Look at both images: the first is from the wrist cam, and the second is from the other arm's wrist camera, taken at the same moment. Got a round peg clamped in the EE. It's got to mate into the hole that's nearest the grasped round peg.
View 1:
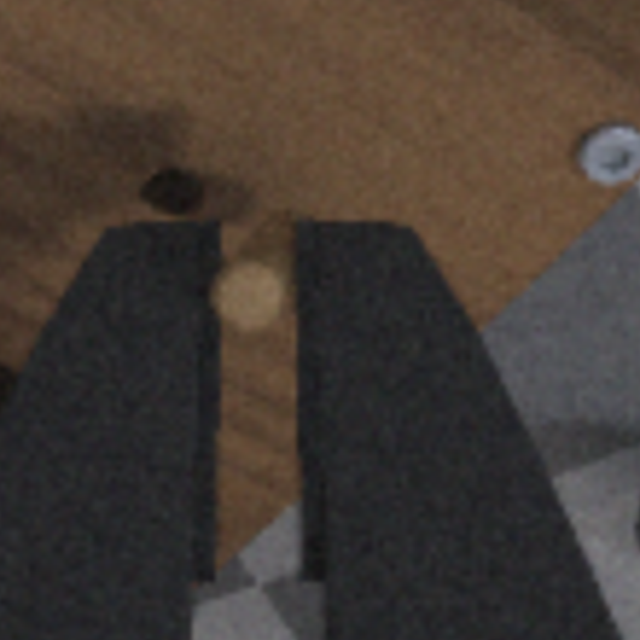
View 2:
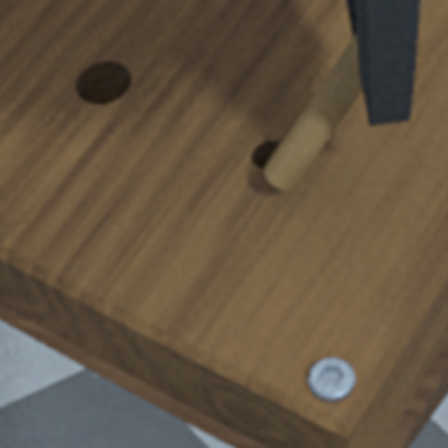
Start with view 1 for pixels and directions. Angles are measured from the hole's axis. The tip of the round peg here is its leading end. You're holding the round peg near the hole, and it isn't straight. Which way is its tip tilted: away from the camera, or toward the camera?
away
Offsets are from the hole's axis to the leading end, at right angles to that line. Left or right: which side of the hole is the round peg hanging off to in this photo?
right
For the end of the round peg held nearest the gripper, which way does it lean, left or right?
left
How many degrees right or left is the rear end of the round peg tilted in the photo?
6° left.
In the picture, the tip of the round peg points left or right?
right
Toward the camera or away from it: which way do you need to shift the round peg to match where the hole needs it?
Away
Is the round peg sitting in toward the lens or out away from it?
in
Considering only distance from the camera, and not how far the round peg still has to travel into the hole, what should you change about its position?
Move it farther from the camera
